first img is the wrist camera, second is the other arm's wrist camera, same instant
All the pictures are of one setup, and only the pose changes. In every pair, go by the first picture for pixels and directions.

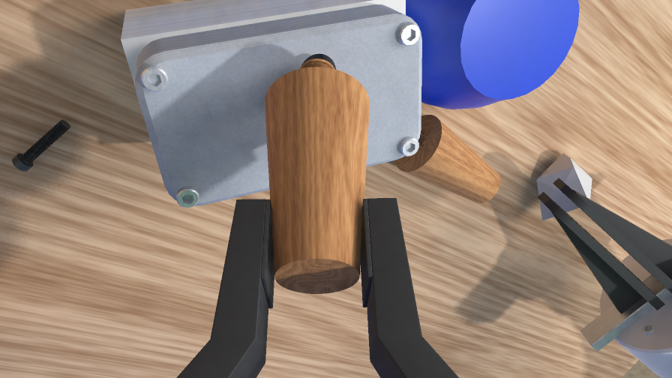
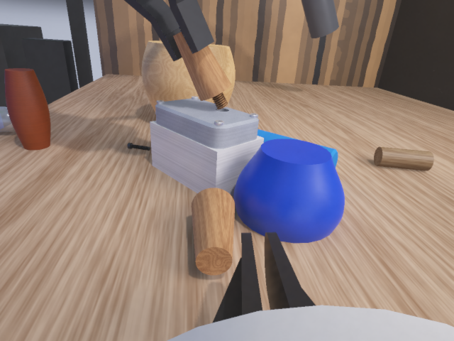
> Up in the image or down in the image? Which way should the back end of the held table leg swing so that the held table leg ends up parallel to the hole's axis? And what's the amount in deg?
up, 25 degrees
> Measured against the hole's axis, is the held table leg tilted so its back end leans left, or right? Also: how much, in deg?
left, 15 degrees
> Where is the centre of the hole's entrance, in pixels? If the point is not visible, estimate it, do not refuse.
(318, 72)

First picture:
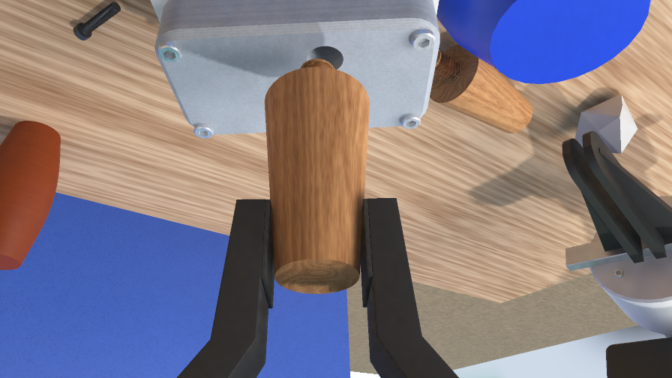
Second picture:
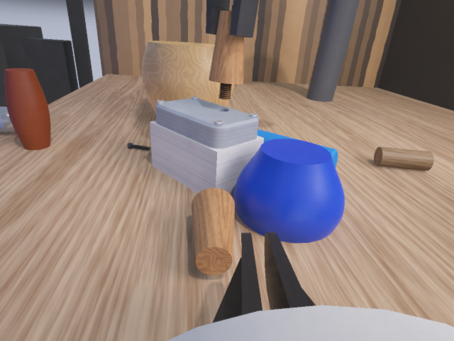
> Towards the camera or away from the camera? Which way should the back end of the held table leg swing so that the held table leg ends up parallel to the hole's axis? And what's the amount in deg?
away, 3 degrees
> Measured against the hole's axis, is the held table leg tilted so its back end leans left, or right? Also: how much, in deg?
left, 1 degree
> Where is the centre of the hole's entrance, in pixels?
(325, 59)

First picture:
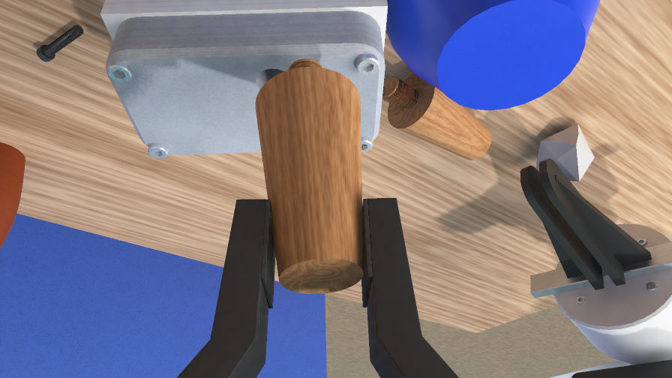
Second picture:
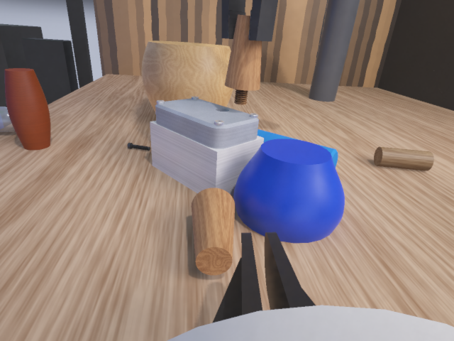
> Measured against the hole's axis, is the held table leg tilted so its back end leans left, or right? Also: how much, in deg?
right, 3 degrees
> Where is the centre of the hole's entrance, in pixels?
(273, 82)

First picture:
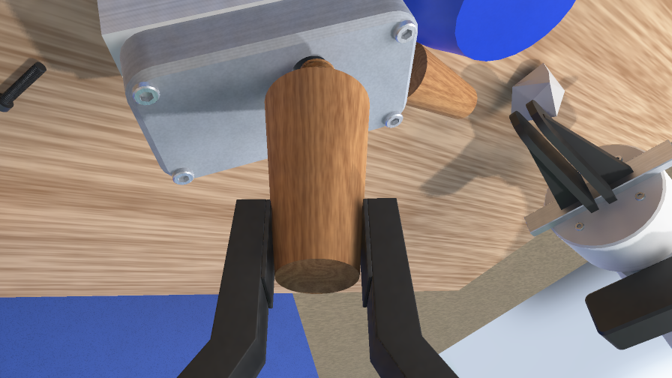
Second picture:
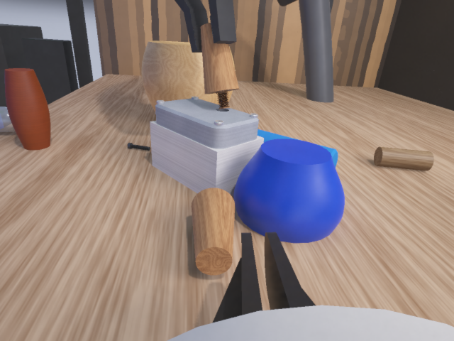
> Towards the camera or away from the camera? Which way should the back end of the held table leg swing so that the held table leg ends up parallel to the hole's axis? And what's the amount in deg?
away, 6 degrees
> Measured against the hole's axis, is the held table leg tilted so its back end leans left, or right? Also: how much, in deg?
left, 17 degrees
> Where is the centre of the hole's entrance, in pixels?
(309, 71)

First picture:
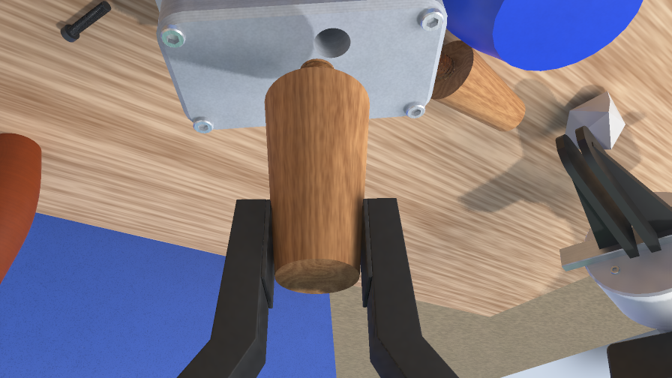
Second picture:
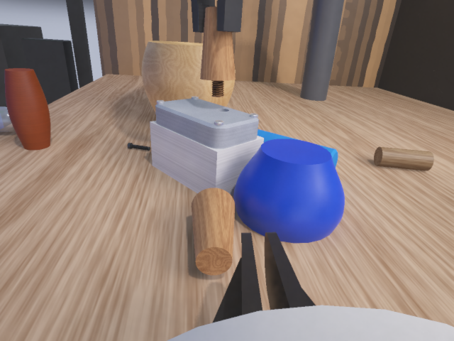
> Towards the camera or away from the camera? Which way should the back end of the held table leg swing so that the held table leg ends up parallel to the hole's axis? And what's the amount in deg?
0 degrees
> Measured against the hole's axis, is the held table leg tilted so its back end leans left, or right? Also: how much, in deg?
left, 4 degrees
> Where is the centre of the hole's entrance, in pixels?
(332, 43)

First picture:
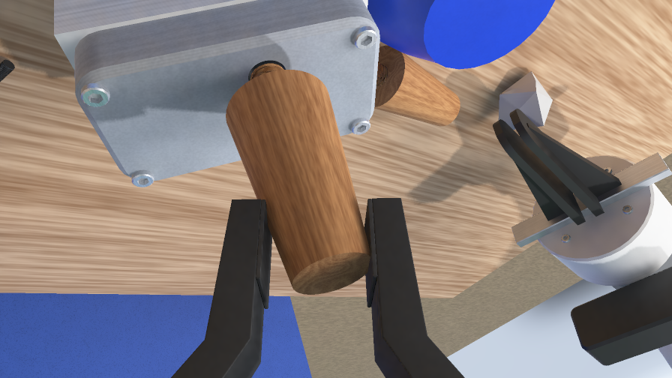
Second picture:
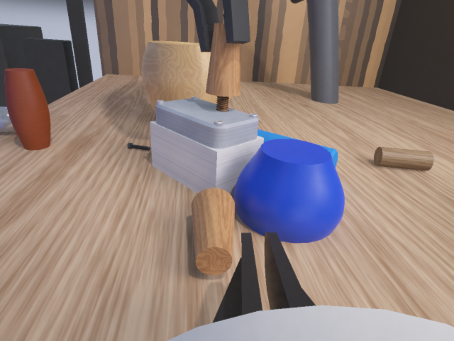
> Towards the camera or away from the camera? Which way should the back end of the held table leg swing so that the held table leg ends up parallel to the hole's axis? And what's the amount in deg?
0 degrees
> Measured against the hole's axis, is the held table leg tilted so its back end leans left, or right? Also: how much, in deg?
0 degrees
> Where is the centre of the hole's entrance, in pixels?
(267, 75)
